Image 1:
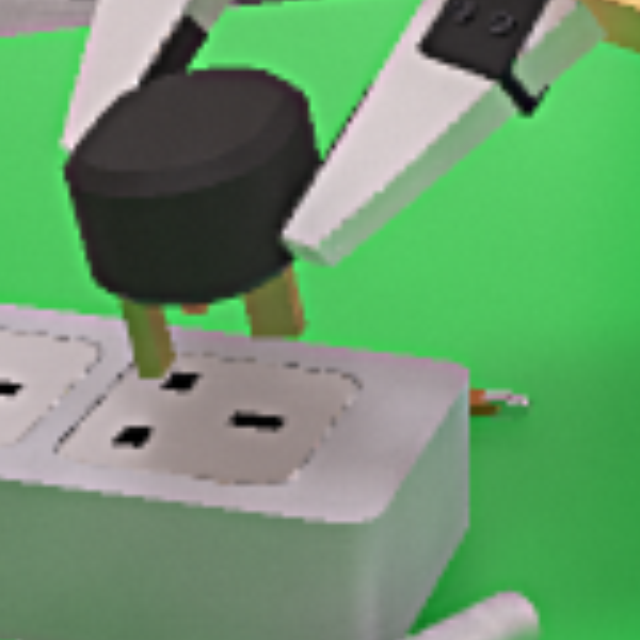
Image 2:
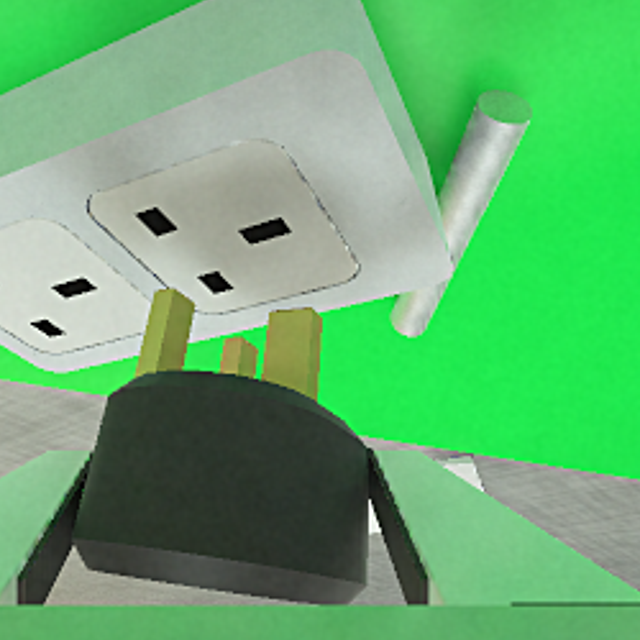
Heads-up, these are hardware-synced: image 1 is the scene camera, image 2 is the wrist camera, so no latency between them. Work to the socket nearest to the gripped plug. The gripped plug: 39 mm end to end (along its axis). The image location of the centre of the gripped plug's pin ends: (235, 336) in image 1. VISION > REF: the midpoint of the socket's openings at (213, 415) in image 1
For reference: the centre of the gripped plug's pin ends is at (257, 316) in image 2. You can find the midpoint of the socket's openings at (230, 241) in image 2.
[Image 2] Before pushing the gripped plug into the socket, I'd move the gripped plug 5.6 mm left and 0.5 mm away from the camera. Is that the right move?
Not yet. Tilt the gripped plug's rear end 5° right and 9° towards the camera, pivoting on its leading end. Then make that move, and slide it straight in.
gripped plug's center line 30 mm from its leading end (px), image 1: (195, 169)
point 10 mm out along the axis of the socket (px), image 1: (211, 361)
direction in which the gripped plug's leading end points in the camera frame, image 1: [0.09, 0.85, 0.51]
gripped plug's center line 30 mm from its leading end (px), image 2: (231, 514)
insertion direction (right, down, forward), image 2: [0.03, -0.72, 0.69]
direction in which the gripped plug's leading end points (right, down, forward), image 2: [0.12, -0.82, 0.56]
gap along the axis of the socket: 16.1 mm
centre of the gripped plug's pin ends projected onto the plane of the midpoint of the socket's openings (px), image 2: (259, 241)
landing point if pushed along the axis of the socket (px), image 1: (238, 425)
